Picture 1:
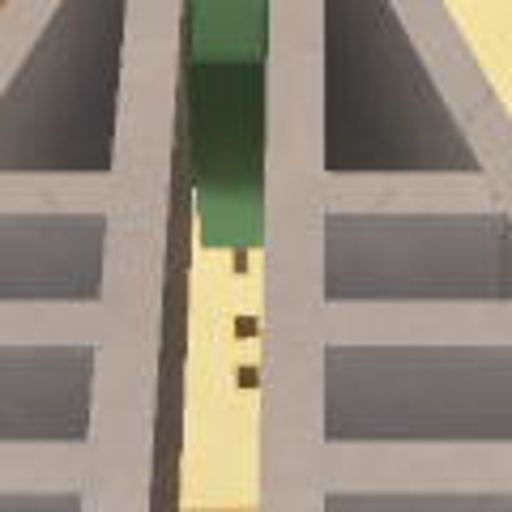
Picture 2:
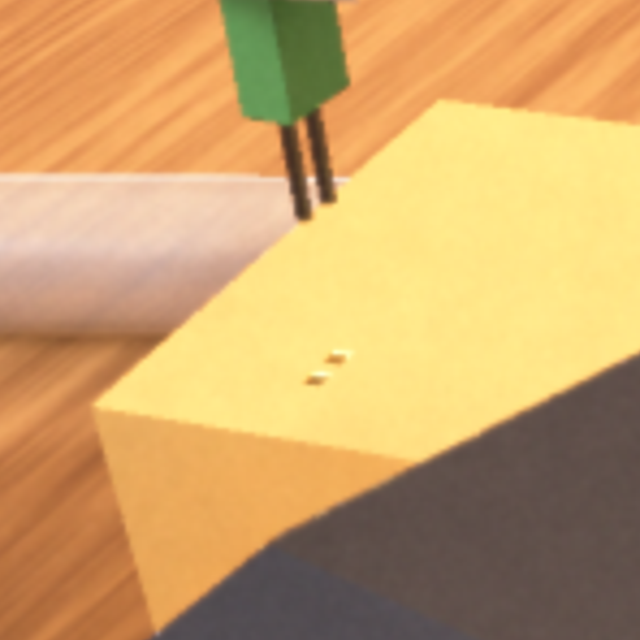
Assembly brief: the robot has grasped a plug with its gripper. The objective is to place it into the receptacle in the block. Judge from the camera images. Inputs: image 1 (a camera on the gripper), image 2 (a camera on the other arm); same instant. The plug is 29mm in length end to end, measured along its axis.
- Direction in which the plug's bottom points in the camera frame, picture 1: [0.00, 0.56, 0.83]
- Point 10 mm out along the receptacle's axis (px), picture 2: (294, 227)

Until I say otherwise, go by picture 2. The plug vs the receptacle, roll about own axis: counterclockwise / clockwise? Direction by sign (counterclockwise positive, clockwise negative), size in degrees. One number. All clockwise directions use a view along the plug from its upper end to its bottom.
-2
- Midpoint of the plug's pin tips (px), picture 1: (241, 242)
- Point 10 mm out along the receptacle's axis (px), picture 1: (243, 293)
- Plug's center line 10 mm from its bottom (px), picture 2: (289, 59)
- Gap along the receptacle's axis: 10 mm
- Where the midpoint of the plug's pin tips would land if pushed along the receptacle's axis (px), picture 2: (346, 346)
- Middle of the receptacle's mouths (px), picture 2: (325, 367)
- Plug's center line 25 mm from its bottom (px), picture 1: (230, 35)
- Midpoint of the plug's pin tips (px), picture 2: (317, 211)

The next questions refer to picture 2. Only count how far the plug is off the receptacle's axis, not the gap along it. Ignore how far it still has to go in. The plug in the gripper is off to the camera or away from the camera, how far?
Away from the camera, 2 mm.

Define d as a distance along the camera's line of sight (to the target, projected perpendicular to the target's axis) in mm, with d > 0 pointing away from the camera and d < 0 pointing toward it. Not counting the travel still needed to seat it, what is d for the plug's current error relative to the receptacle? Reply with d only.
2
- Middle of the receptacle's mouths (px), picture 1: (247, 350)
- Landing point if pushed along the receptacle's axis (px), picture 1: (244, 300)

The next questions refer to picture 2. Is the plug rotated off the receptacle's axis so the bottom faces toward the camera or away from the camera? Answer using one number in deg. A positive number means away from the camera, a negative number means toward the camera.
-2

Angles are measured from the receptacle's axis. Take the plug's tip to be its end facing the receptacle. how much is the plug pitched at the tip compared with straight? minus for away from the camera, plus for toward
+2°

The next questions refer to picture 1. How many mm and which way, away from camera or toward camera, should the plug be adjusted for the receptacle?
3 mm toward the camera.
